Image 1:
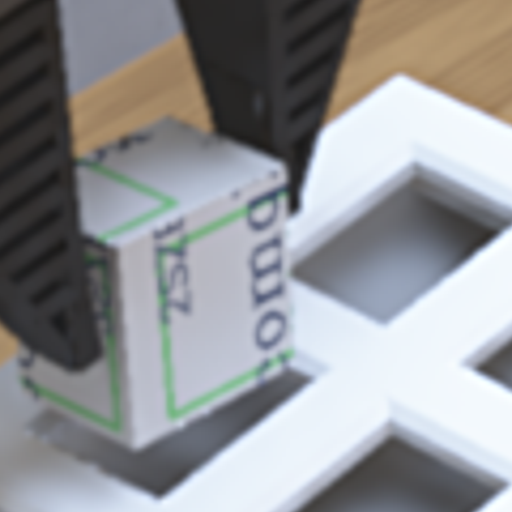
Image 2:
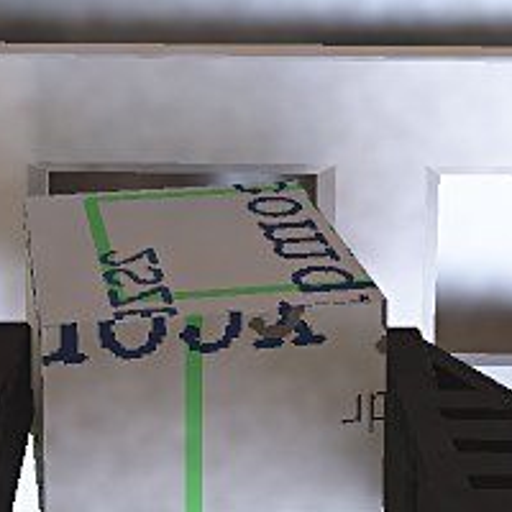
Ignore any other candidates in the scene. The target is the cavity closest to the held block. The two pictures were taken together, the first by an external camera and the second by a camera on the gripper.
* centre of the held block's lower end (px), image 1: [159, 379]
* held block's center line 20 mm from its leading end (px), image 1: [150, 260]
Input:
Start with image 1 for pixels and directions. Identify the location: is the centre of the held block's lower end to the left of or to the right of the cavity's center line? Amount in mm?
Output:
left, 2.1 mm
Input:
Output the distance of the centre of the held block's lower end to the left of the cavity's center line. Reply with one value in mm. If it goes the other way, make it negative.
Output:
2.1
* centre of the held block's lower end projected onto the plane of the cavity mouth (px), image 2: [164, 269]
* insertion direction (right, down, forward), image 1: [0.05, 0.72, 0.69]
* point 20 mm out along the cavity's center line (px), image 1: [156, 294]
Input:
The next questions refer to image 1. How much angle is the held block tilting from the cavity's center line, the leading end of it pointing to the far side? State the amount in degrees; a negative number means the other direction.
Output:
-8.8
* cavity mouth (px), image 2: [180, 276]
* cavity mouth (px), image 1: [178, 397]
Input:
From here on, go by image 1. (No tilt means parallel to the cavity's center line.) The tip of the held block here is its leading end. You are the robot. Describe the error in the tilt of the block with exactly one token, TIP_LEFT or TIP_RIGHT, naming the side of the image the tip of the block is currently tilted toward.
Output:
TIP_LEFT
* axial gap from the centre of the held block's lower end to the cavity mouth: 4.6 mm
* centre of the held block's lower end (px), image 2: [163, 287]
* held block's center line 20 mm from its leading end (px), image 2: [193, 367]
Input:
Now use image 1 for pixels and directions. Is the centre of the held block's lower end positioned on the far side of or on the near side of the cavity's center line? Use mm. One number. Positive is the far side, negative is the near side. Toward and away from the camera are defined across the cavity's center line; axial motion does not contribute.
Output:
-0.5
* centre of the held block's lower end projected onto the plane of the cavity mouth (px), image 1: [164, 402]
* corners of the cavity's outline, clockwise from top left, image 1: [39, 425], [197, 307], [315, 369], [157, 491]
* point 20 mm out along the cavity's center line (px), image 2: [177, 362]
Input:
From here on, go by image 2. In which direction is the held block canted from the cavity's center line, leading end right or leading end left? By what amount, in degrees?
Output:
left, 10.4°
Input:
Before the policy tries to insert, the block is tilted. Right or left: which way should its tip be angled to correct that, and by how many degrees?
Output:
Right, 10.4 degrees
